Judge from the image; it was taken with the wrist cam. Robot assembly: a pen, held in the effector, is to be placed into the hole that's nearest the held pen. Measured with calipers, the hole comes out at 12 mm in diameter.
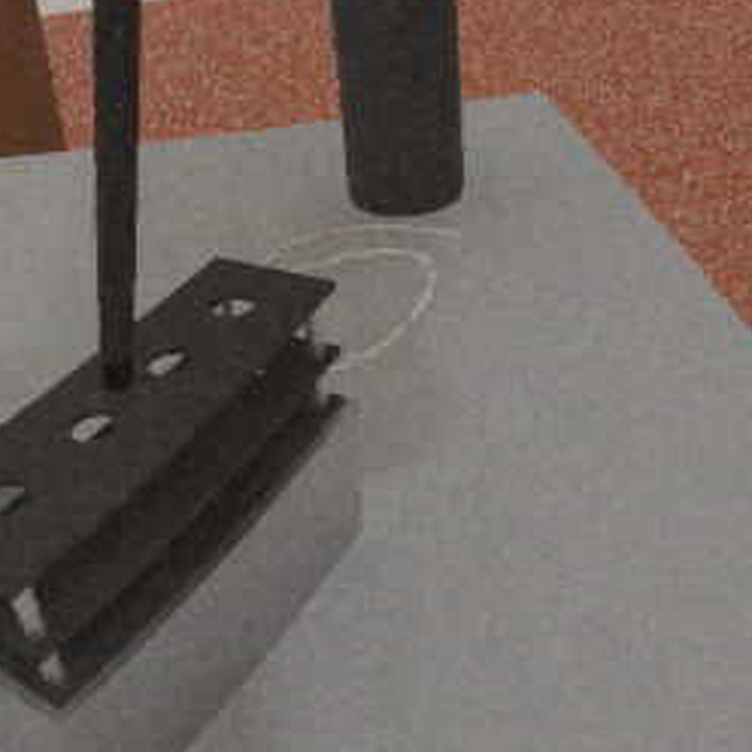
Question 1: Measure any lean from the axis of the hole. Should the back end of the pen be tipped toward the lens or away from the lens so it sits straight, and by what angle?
Away from the lens, 20°
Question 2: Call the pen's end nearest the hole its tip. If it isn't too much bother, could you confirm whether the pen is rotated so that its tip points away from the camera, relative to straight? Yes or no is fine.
Yes
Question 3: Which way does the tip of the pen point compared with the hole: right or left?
Left
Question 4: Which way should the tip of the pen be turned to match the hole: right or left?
Right
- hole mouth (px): (94, 425)
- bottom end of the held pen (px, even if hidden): (116, 382)
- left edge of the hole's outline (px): (69, 430)
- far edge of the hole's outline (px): (91, 410)
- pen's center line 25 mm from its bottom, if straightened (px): (96, 290)
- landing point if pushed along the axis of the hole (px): (125, 420)
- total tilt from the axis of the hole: 21°
